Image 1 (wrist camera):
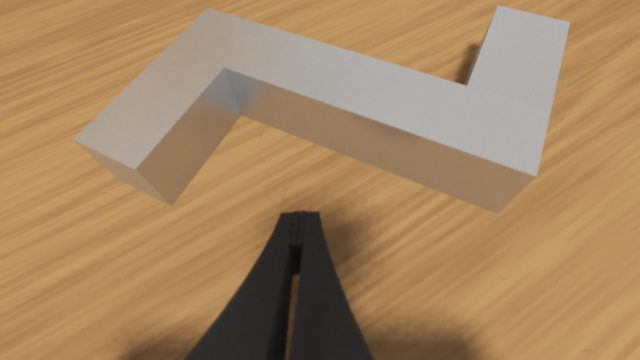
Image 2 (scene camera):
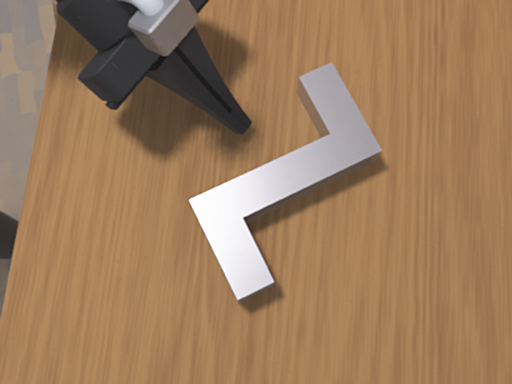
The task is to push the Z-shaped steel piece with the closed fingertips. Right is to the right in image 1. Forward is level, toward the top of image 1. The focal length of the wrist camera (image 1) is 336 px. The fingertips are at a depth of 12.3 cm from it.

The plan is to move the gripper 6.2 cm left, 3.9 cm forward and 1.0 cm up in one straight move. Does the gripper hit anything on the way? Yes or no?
Yes
